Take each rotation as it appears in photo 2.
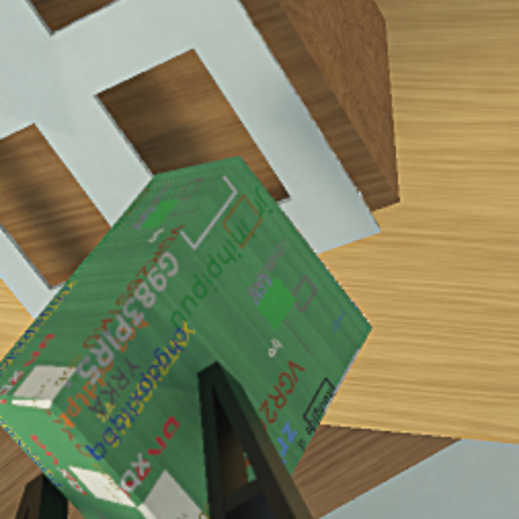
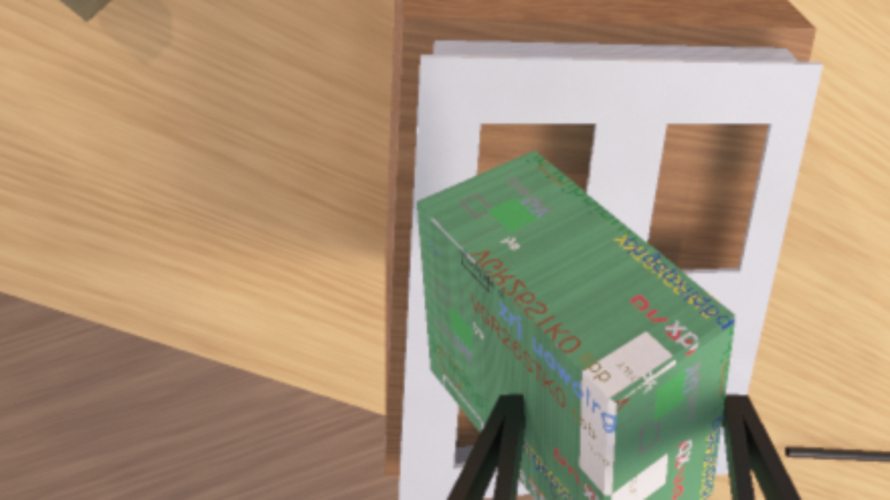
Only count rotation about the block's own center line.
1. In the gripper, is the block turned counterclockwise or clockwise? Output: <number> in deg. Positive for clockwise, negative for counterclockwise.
+3
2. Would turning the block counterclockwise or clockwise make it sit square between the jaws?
Counterclockwise
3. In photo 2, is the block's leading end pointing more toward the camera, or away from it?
Away
